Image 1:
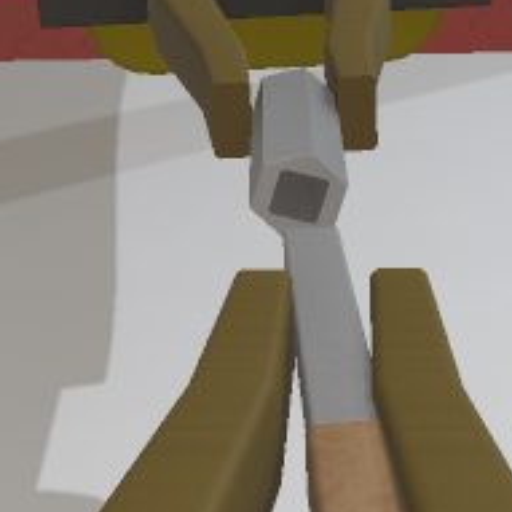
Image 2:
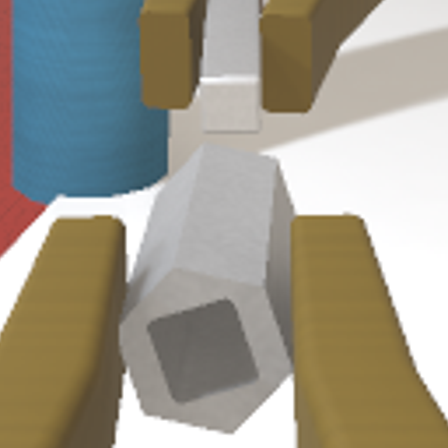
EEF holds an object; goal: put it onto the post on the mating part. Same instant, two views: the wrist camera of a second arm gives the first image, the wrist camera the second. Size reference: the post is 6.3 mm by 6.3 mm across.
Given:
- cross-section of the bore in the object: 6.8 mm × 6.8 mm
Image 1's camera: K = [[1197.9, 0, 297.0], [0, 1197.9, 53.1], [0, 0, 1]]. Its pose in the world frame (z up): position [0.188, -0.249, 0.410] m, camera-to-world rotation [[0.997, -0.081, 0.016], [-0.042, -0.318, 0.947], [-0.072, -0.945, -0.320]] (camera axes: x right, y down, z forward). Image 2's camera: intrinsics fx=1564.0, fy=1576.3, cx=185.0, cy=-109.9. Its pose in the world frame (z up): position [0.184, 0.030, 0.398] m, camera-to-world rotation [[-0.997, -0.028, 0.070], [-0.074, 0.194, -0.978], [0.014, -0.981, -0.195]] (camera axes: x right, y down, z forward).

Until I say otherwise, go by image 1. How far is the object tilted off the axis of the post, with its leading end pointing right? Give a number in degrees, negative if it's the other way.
-3
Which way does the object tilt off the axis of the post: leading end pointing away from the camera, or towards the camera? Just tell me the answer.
Away
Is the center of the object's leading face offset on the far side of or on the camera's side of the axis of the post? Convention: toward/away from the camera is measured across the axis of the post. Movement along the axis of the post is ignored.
Far side
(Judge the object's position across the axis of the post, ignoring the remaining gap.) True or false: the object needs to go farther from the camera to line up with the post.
False
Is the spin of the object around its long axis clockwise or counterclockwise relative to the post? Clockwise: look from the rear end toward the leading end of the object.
Counterclockwise
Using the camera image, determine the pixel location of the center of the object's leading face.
(298, 196)
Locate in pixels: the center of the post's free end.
(311, 251)
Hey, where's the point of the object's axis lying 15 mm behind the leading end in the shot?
(295, 147)
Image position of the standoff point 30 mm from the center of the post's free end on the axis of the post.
(293, 160)
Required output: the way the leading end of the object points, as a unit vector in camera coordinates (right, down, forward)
[0.03, 0.36, -0.93]
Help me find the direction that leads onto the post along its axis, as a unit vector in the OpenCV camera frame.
[0.07, 0.27, -0.96]
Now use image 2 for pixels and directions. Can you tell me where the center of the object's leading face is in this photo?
(228, 209)
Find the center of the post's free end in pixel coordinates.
(230, 107)
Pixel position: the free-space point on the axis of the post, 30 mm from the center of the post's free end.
(225, 240)
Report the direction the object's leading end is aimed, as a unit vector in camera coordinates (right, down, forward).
[0.09, -0.15, 0.98]
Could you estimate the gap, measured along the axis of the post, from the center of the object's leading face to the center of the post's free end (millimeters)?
21
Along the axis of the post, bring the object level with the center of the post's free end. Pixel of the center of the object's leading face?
(231, 121)
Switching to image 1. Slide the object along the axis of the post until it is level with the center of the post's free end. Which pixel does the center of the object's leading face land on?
(311, 264)
